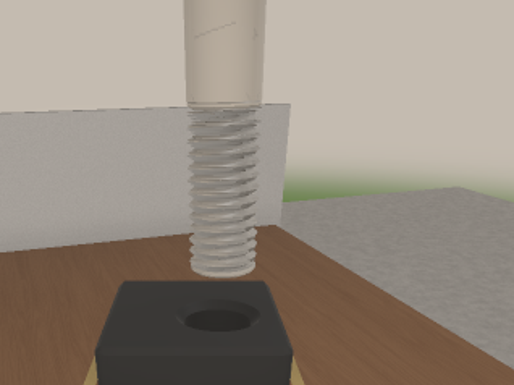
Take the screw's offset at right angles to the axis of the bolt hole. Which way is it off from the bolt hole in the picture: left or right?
Right

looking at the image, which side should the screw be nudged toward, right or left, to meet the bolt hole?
left

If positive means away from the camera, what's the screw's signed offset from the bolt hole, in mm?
+5.2 mm

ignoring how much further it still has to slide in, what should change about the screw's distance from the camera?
make it closer

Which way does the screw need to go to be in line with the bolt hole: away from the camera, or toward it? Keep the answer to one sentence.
It needs to go toward the camera.
